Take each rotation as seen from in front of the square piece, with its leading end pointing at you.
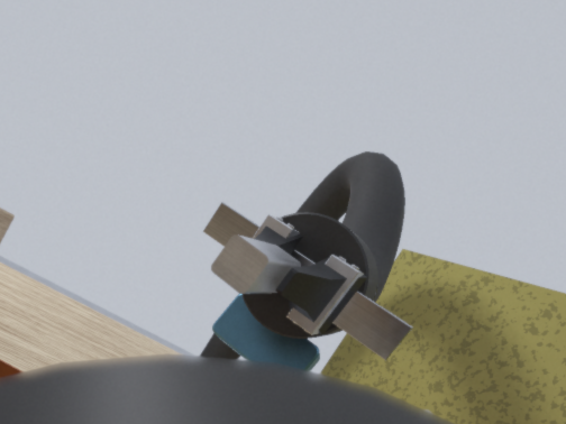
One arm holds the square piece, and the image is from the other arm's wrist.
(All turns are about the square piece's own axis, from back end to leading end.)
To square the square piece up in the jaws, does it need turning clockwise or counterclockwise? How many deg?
counterclockwise, 2°
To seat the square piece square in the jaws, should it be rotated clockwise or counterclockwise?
counterclockwise
